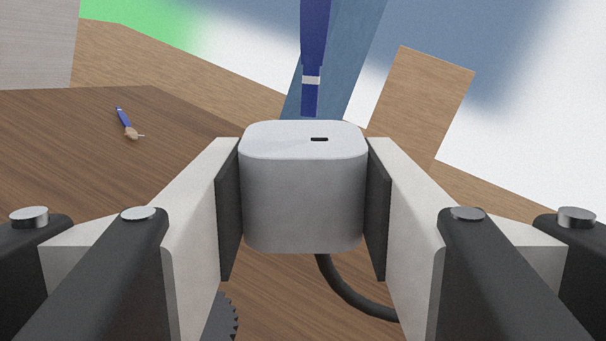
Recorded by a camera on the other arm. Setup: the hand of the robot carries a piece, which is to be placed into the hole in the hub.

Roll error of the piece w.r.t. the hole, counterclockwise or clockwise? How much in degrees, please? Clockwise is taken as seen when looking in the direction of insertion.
Can't tell exactly from this view: somewhere between 14 degrees clockwise and 15 degrees counterclockwise. A closer look or another angle would help.
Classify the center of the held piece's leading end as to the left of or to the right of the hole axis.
left
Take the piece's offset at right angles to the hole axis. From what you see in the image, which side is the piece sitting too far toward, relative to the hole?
The left
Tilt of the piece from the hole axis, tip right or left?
left
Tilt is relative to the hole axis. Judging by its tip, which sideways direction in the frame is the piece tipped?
Left
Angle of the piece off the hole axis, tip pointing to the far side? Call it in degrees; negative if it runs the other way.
-4
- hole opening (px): [319, 139]
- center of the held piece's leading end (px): [308, 115]
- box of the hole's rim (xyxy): [310, 137, 328, 141]
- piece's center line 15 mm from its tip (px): [312, 53]
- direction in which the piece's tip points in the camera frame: [-0.06, 0.95, 0.32]
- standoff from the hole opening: 6.1 mm
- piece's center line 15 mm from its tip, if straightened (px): [309, 53]
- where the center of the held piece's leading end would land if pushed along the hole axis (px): [308, 139]
